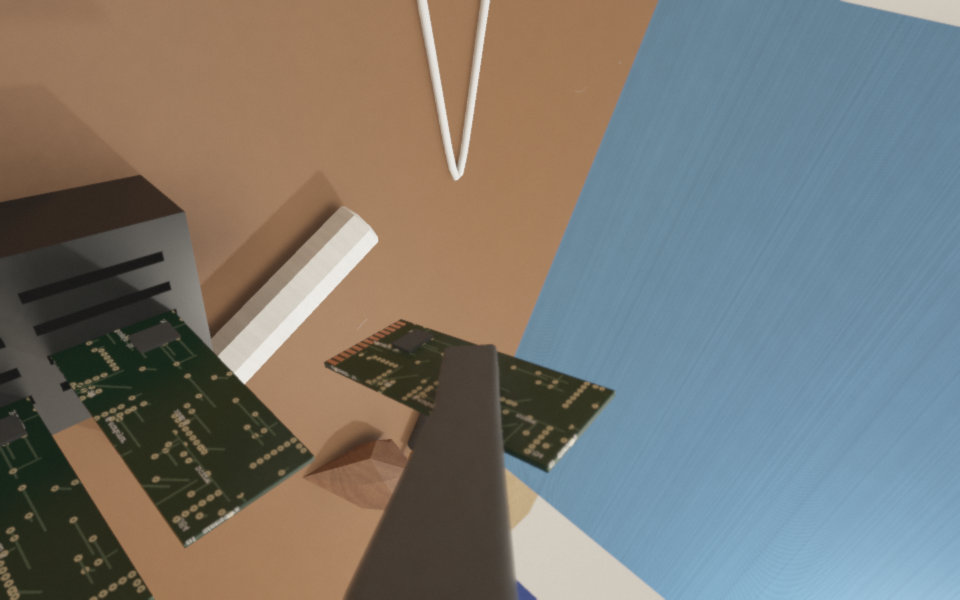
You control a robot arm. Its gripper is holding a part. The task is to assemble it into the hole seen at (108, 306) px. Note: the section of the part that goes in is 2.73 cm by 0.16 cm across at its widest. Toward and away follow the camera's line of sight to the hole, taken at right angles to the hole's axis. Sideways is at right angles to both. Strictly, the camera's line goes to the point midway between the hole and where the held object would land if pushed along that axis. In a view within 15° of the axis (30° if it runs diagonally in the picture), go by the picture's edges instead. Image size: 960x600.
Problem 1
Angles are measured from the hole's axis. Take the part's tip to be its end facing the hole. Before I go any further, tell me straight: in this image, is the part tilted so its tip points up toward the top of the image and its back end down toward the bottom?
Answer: No

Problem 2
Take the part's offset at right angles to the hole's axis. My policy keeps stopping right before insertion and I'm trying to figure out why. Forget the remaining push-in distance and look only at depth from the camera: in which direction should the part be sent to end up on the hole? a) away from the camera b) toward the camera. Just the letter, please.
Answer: b

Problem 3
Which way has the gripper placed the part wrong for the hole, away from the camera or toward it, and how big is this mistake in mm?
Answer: Away from the camera, 29.5 mm.

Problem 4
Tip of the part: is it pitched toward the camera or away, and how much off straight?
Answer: Away, 16°

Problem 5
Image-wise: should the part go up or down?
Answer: Down
